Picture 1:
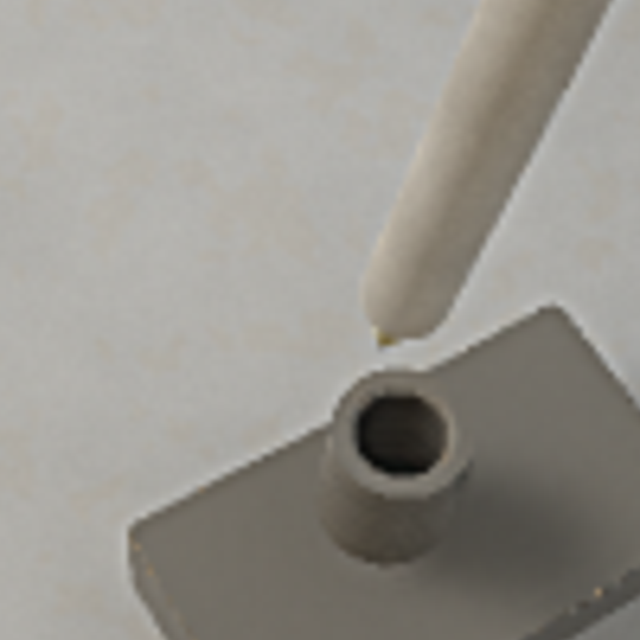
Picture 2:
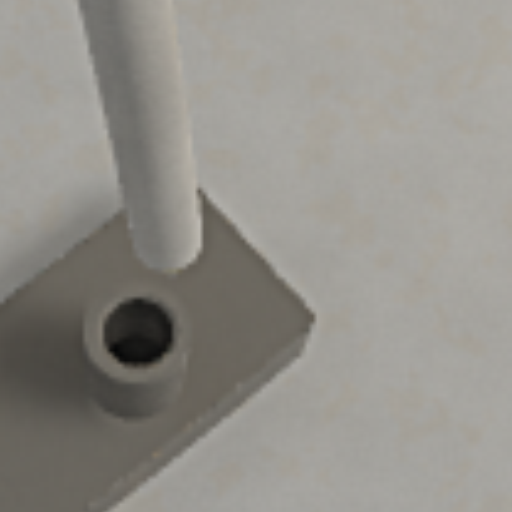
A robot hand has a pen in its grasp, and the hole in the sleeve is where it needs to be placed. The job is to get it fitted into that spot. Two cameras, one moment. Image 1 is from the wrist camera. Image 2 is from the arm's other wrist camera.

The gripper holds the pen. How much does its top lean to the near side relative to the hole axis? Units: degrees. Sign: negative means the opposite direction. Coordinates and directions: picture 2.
-2
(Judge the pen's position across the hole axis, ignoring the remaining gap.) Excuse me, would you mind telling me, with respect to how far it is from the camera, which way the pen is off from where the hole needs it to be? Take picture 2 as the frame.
Too far from the camera
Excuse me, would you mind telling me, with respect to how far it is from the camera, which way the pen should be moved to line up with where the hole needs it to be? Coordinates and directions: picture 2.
Nearer the camera
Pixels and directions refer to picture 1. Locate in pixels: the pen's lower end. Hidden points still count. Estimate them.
(381, 345)
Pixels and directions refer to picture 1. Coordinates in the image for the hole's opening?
(402, 431)
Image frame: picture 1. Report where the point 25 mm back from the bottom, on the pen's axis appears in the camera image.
(426, 252)
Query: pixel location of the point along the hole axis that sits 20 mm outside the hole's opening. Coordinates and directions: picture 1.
(420, 364)
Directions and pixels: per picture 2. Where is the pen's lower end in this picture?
(173, 272)
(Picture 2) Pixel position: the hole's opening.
(137, 330)
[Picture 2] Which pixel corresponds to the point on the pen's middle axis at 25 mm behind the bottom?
(162, 207)
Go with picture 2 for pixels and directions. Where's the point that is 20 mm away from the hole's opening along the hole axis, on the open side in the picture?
(140, 292)
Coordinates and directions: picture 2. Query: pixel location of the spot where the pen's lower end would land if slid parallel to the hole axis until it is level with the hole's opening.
(167, 324)
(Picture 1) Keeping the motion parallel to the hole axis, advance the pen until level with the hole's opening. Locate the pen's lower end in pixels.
(362, 434)
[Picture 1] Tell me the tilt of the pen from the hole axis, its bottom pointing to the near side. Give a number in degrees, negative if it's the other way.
-1
